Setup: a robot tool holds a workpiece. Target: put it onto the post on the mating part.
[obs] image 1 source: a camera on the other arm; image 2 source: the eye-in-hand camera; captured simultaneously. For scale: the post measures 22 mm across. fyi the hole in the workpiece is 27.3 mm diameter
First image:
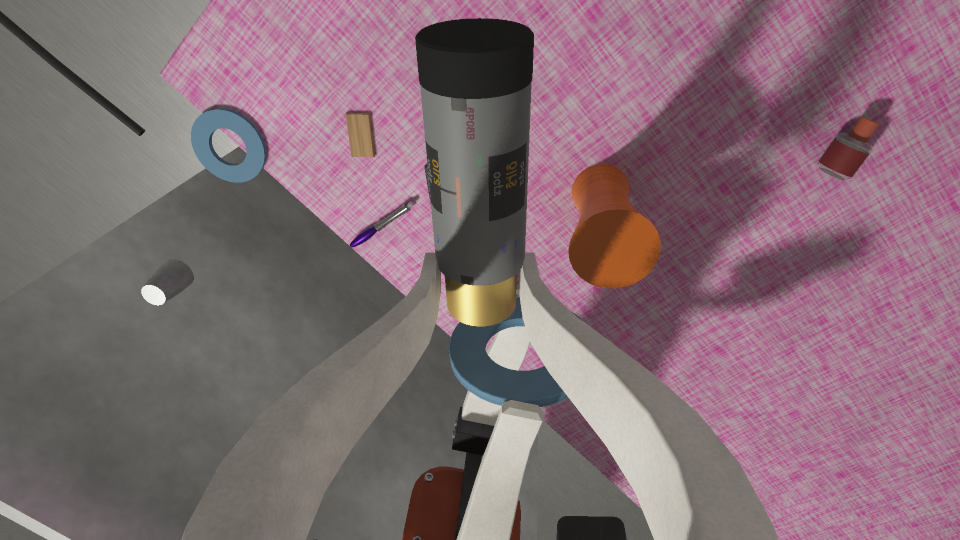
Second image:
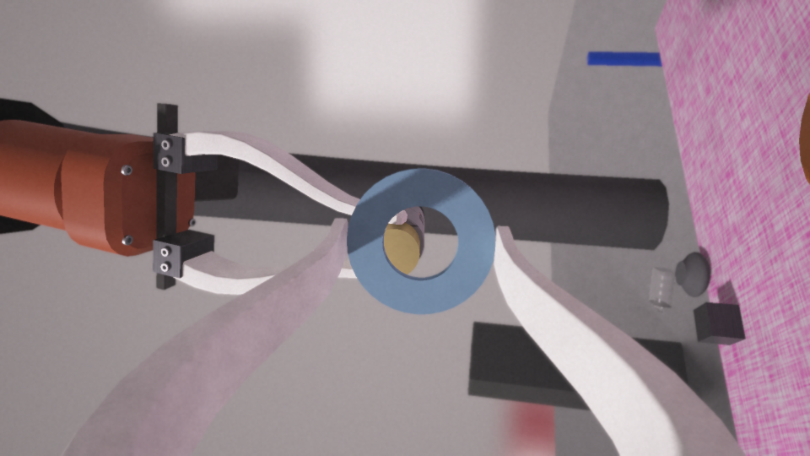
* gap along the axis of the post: 28.6 mm
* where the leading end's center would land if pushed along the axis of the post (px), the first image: (524,282)
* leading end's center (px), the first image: (522,343)
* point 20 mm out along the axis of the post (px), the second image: (391,267)
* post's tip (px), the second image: (394,253)
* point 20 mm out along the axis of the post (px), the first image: (482,346)
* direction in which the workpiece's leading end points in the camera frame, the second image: [0.07, -0.19, 0.98]
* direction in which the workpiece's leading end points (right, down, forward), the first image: [-0.04, -0.81, -0.59]

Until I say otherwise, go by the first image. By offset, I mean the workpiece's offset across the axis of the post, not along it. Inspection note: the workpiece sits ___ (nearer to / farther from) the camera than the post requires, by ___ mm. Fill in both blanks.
Farther from, 10.2 mm

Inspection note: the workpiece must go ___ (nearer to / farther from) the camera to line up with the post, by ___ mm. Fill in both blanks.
Nearer to, 10.2 mm
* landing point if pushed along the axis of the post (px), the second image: (421,225)

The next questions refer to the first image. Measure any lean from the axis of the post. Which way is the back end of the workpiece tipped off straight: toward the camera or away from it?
The back end is tipped toward the camera.

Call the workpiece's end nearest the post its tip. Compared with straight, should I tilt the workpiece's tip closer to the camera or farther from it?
Closer to the camera.
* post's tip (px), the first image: (481,302)
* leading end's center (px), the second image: (420,241)

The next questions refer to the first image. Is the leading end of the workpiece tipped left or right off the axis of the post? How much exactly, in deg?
left, 1 deg

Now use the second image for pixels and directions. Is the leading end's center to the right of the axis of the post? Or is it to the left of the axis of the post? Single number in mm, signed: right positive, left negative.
11.5

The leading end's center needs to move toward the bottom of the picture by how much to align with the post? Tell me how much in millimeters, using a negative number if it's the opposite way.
12.8

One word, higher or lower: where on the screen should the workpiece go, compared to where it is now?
lower
